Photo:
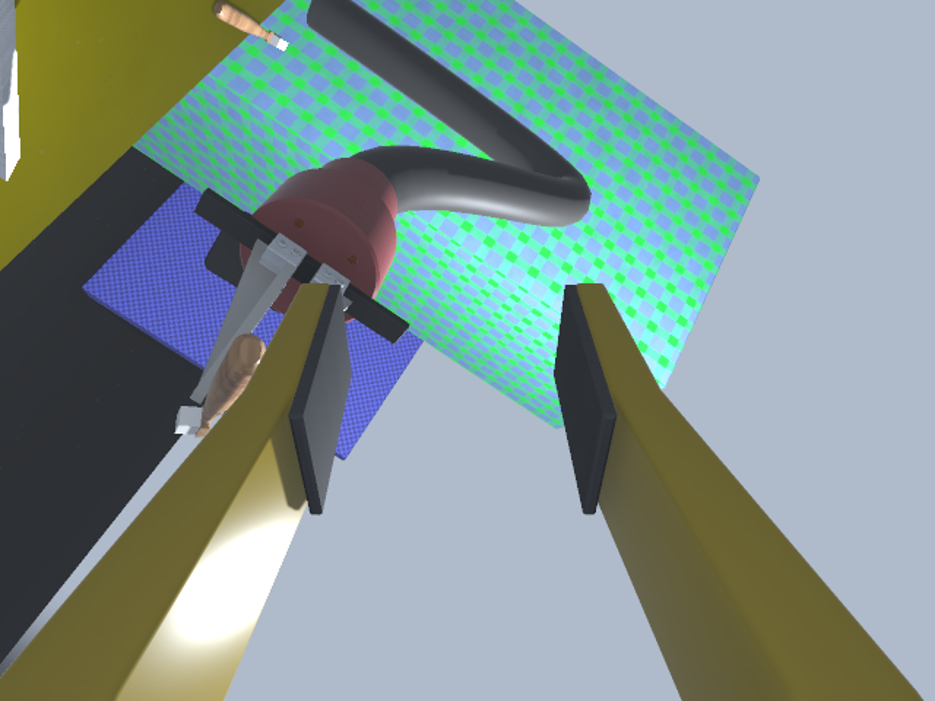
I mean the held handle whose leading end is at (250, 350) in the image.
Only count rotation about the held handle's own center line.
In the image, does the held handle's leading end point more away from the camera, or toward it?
toward

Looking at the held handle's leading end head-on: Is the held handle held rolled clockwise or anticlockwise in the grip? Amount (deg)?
anticlockwise, 27°

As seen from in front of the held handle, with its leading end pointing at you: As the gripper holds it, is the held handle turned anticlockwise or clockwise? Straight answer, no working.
anticlockwise
